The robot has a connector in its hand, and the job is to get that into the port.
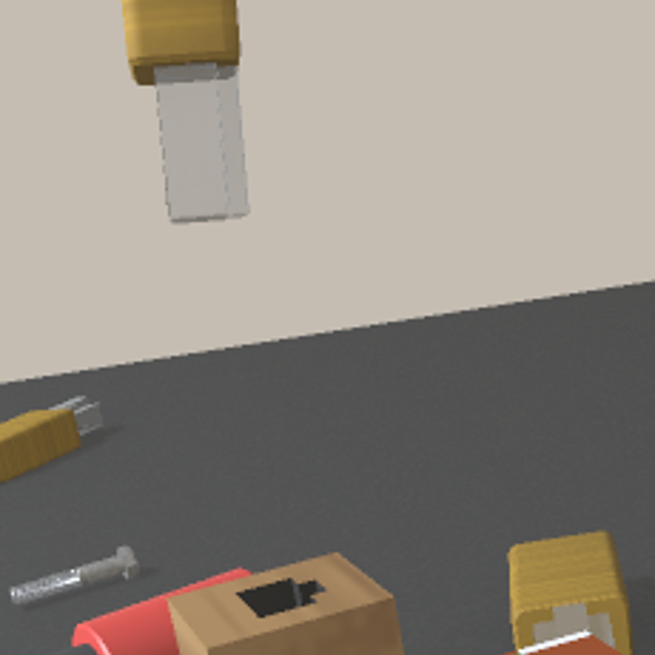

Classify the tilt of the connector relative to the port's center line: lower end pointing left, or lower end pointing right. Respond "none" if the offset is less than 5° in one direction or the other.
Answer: left

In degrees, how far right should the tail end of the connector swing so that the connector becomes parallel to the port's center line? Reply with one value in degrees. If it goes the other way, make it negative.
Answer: -6.8

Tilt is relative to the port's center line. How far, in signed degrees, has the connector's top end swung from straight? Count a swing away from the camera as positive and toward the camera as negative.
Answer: +7.6°

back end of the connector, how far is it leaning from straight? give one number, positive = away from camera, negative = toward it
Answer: +7.6°

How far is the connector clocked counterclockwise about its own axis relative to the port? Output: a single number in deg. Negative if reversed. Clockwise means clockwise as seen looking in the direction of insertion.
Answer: -11.1

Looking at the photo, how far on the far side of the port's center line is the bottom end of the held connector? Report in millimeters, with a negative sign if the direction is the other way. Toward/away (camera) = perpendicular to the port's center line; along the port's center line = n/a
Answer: 5
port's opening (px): (275, 597)
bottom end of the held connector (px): (199, 219)
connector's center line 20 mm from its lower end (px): (180, 21)
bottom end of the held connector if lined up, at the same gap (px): (197, 224)
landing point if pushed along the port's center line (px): (275, 585)
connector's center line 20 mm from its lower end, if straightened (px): (158, 22)
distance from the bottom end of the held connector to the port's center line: 5 mm
